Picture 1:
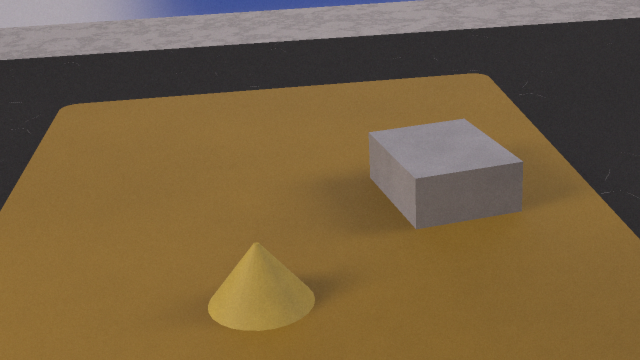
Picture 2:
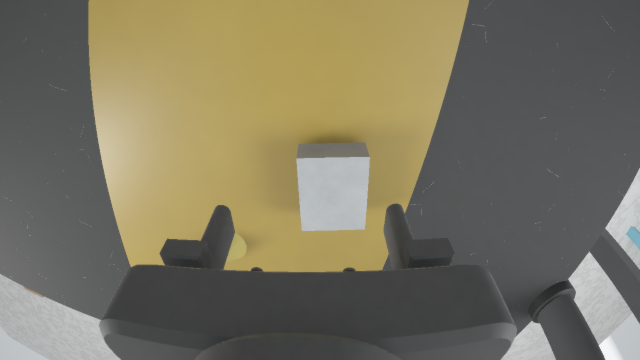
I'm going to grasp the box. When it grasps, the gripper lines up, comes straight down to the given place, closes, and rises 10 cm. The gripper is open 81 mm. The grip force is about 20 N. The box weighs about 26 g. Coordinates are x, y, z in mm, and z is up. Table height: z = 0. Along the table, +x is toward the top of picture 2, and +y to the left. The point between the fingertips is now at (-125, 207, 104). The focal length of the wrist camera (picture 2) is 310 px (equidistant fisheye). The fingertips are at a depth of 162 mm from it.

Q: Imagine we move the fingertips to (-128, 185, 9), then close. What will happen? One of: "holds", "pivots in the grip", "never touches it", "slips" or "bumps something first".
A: holds
